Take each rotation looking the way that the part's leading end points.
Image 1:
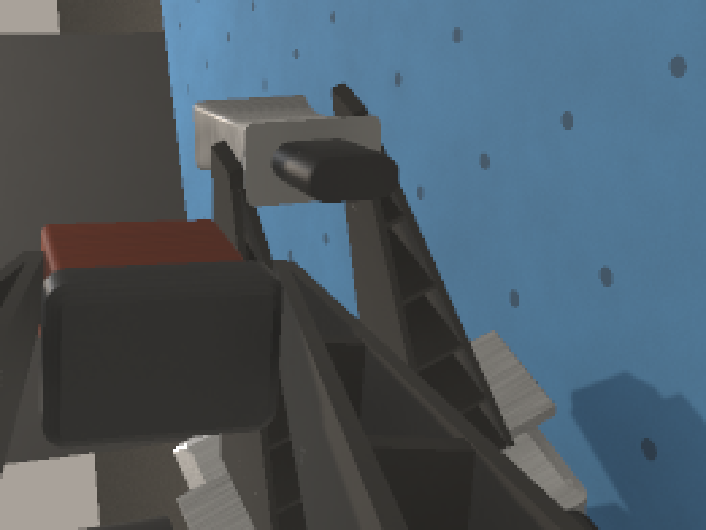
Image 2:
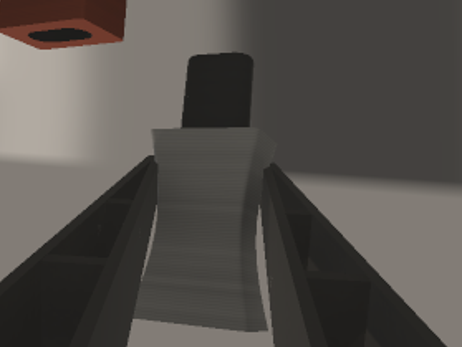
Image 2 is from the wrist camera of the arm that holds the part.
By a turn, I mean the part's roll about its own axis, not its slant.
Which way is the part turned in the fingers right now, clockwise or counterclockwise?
counterclockwise
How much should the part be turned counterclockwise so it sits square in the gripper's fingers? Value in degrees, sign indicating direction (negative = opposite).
-22
